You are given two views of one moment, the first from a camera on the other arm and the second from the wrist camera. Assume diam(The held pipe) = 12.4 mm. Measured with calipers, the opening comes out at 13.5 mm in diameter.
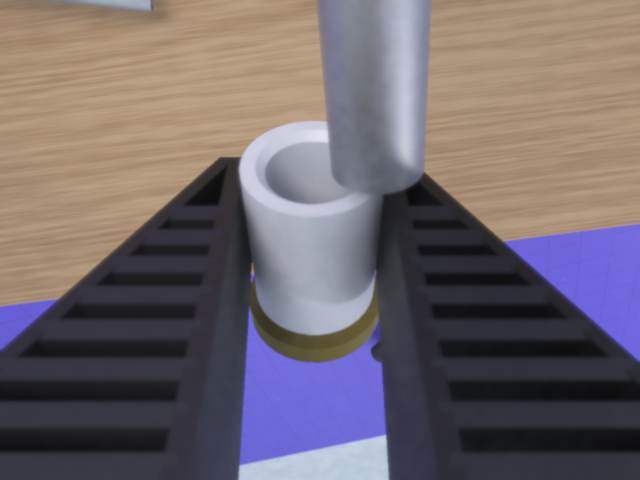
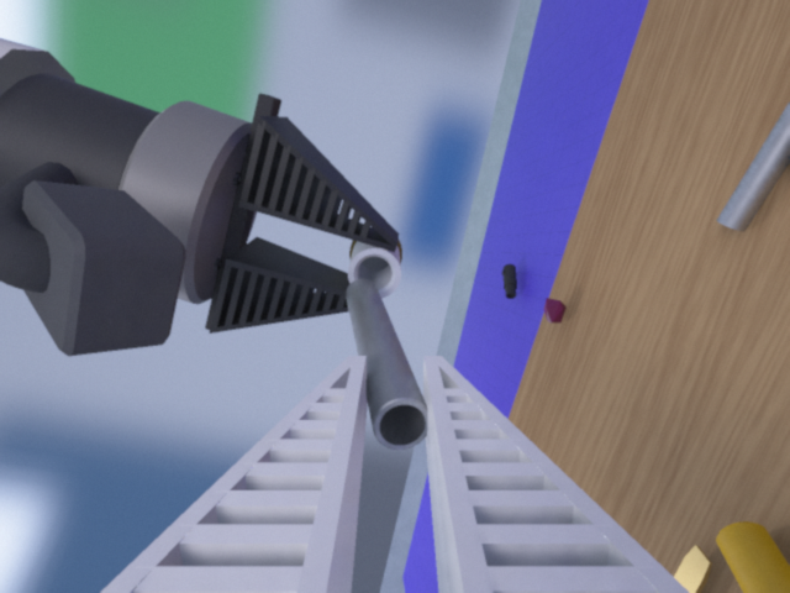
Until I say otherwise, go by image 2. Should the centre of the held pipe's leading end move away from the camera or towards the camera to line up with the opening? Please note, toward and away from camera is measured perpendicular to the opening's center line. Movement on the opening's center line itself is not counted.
Towards
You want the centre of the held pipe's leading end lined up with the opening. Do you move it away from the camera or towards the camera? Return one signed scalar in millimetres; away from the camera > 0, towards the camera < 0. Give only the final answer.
-8.0
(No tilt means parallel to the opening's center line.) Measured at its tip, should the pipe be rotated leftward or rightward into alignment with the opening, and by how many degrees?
Rightward, 8°
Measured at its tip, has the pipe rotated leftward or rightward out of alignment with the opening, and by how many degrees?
Leftward, 8°
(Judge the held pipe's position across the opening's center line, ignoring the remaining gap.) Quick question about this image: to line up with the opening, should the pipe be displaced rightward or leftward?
It should be displaced rightward.
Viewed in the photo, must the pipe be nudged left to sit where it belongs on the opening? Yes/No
No
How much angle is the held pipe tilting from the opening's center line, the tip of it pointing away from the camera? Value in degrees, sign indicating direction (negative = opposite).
3
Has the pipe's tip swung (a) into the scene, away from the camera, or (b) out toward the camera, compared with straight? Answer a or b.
a
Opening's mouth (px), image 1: (312, 164)
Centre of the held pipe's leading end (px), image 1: (377, 166)
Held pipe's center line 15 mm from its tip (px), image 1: (374, 59)
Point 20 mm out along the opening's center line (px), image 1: (310, 27)
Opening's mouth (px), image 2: (374, 274)
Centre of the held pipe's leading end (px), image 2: (362, 294)
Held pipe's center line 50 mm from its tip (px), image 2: (378, 346)
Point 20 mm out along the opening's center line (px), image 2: (373, 291)
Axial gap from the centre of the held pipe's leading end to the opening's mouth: 1.3 mm
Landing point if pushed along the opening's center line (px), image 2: (362, 293)
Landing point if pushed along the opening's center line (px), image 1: (376, 173)
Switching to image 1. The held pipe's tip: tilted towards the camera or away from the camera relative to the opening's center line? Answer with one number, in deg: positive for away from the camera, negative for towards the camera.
-6
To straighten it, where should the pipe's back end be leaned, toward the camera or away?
It should be leaned toward the camera.
